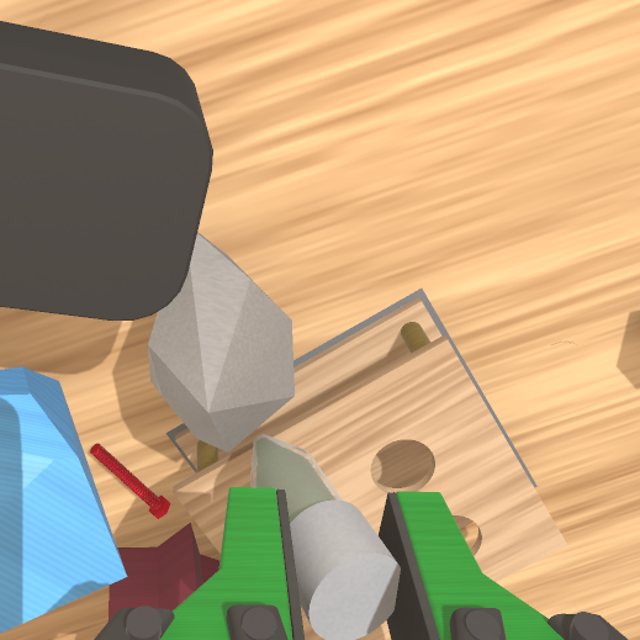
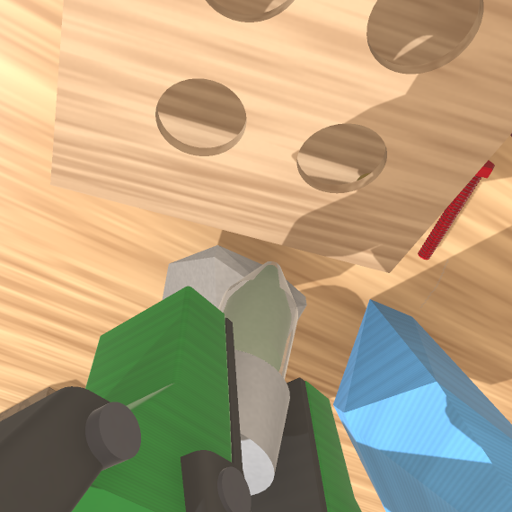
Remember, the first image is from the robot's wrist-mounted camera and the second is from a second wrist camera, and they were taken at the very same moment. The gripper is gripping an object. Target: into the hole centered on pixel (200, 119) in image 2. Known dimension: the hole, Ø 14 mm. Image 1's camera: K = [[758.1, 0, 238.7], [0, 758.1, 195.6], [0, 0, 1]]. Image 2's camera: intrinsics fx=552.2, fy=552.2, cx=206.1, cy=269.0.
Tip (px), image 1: (261, 441)
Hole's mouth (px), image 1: (403, 467)
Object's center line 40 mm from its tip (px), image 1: (351, 588)
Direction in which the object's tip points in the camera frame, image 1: [-0.32, -0.28, 0.91]
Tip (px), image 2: (272, 268)
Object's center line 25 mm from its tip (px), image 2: (242, 365)
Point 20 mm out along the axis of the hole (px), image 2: (185, 211)
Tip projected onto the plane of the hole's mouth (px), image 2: (272, 253)
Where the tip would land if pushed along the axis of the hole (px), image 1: (259, 430)

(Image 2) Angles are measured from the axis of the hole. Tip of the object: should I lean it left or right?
Left.

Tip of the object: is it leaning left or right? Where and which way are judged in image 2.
Right.

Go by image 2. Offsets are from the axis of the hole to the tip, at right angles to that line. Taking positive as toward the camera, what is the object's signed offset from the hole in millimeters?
-29 mm

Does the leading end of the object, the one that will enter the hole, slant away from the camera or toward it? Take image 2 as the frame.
away
